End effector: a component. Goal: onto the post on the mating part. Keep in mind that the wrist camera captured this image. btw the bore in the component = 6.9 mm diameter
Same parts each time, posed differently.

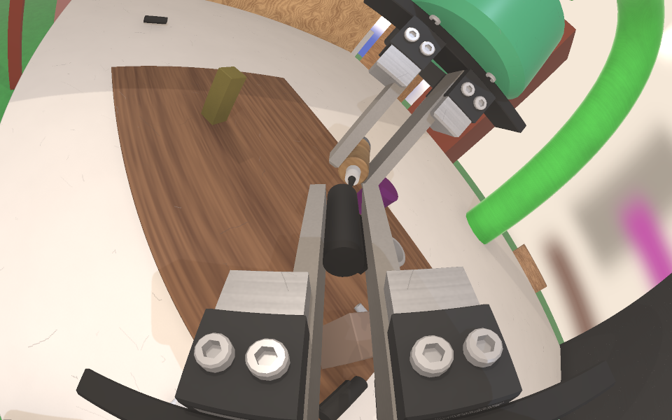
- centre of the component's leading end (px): (342, 196)
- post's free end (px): (350, 184)
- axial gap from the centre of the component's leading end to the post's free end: 10 mm

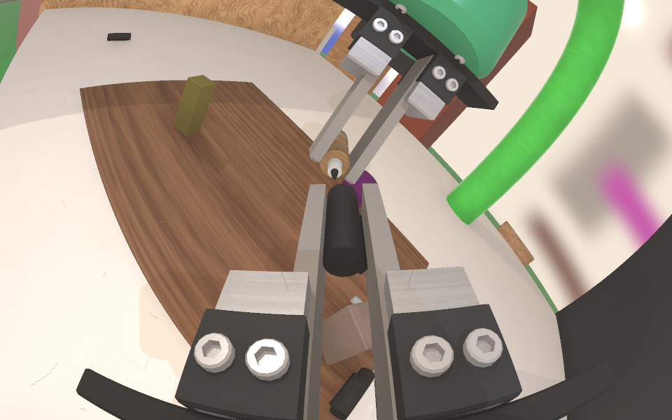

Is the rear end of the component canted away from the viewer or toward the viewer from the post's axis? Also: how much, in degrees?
0°
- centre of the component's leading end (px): (342, 196)
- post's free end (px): (334, 177)
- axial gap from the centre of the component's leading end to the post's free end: 12 mm

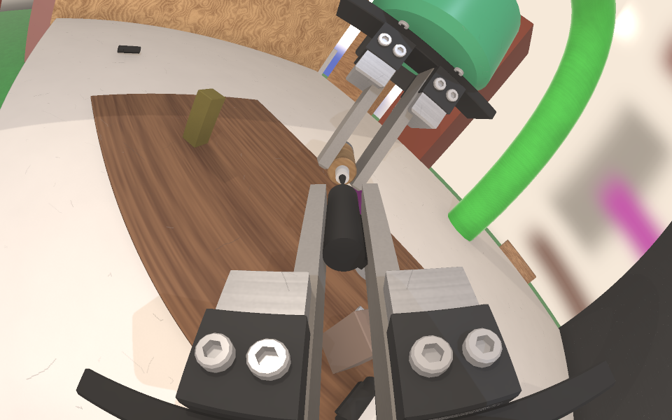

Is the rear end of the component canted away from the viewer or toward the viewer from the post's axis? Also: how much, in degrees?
0°
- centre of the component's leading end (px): (342, 197)
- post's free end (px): (342, 182)
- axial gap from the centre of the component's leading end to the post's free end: 15 mm

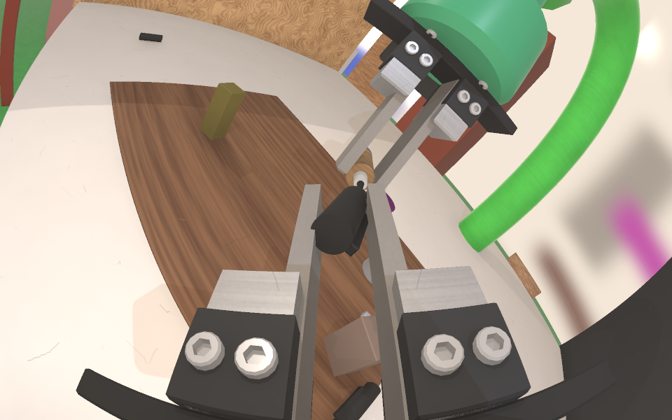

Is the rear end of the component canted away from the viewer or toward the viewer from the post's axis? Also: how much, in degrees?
11° toward
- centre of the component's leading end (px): (354, 199)
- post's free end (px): (360, 188)
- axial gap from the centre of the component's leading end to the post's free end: 14 mm

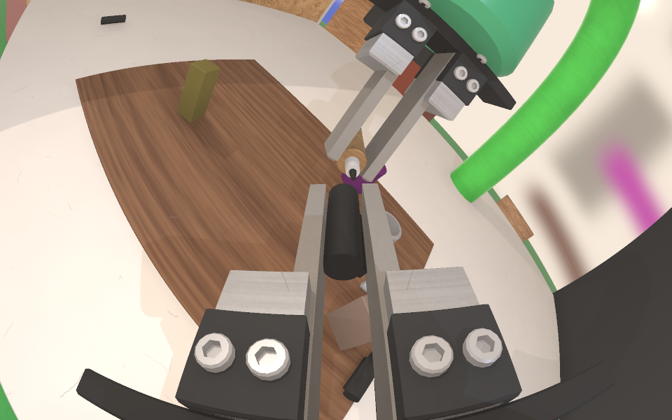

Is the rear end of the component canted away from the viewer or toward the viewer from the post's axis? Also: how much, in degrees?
3° toward
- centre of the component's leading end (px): (343, 195)
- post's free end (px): (353, 178)
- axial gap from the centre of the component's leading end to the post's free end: 11 mm

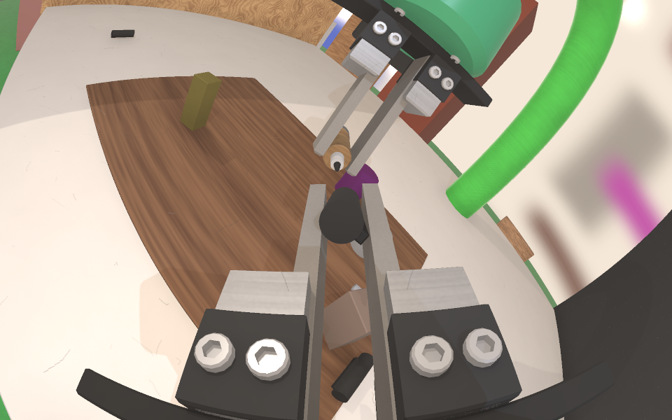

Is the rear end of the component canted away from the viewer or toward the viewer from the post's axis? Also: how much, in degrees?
24° toward
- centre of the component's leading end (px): (344, 201)
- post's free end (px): (337, 169)
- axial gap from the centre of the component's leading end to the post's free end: 21 mm

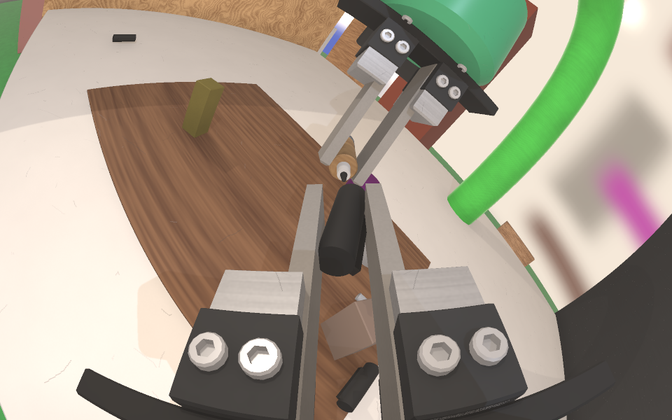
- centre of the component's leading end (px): (352, 196)
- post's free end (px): (343, 180)
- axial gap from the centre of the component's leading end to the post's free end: 17 mm

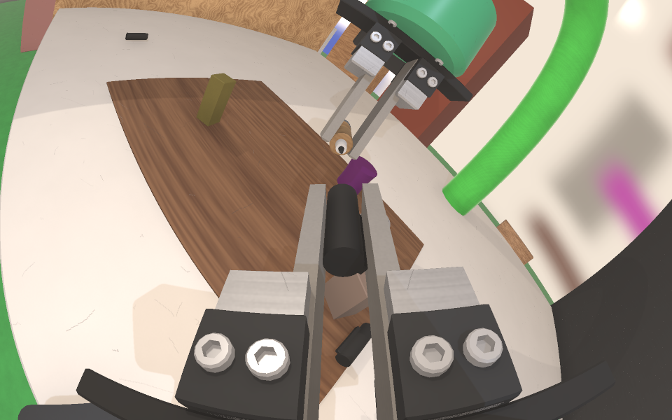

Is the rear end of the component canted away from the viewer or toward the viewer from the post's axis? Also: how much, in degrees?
0°
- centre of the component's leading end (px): (342, 196)
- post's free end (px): (341, 152)
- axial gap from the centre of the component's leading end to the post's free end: 46 mm
